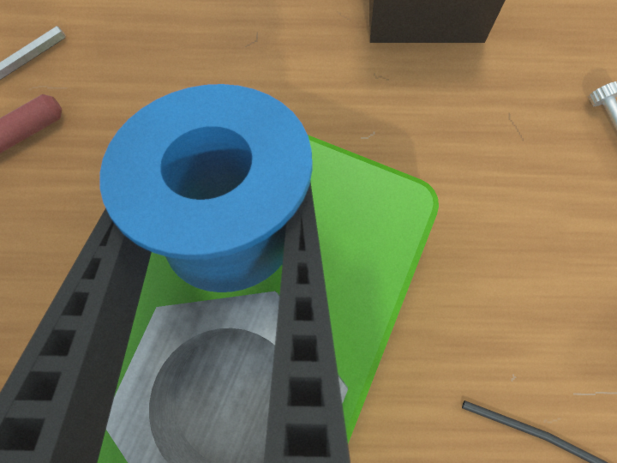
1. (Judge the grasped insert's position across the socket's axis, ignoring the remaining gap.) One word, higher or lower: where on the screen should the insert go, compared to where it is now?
lower

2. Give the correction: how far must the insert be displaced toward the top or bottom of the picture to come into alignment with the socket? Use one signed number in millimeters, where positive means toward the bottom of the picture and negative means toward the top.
+40.6 mm

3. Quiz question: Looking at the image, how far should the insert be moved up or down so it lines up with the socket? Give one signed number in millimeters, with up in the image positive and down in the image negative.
-40.6 mm

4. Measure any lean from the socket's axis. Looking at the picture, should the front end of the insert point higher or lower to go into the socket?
higher

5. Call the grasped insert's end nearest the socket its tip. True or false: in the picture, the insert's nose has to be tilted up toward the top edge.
True

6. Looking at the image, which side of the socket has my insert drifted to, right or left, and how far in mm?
Right, 0.8 mm
